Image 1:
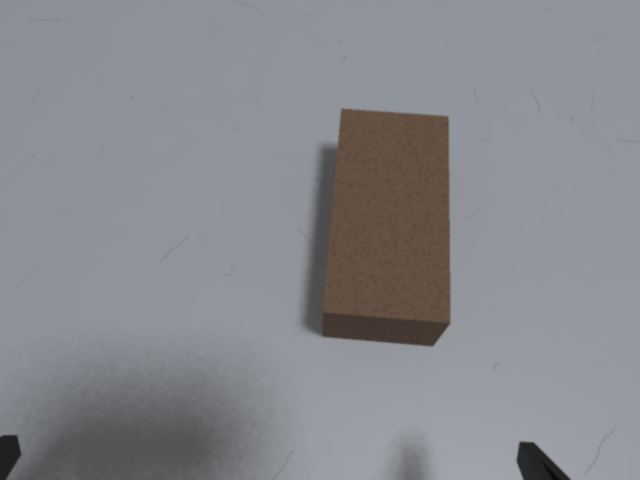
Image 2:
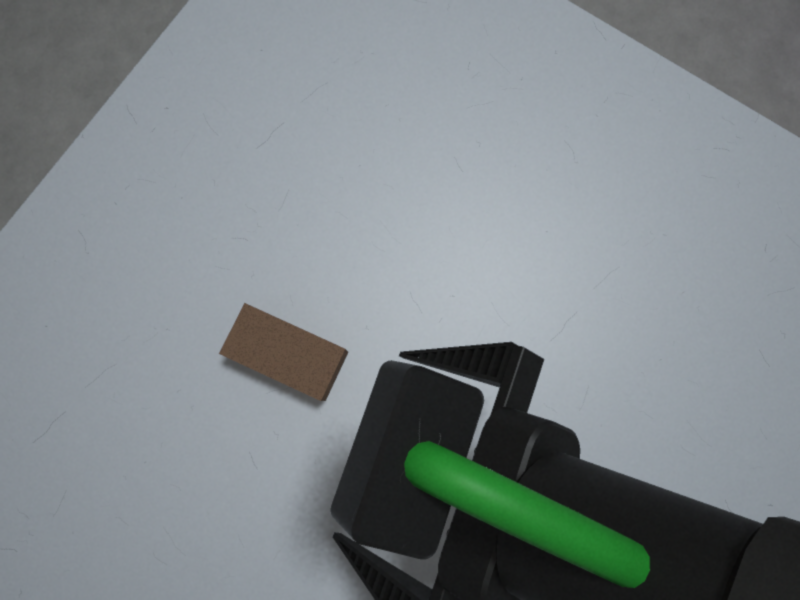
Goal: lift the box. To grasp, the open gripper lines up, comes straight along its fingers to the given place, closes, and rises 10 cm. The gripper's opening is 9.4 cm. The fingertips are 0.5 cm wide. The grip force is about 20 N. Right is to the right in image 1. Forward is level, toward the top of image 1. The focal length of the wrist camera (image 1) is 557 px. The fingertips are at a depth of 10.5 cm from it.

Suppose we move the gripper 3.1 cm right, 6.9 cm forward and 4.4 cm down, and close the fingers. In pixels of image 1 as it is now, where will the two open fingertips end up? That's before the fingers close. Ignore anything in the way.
(237, 223) and (538, 226)

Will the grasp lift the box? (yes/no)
yes

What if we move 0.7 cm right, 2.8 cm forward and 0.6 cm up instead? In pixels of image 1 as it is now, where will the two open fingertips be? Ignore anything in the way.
(73, 295) and (543, 301)

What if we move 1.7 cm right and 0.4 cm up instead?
(101, 442) and (619, 449)

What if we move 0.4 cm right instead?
(41, 444) and (539, 451)
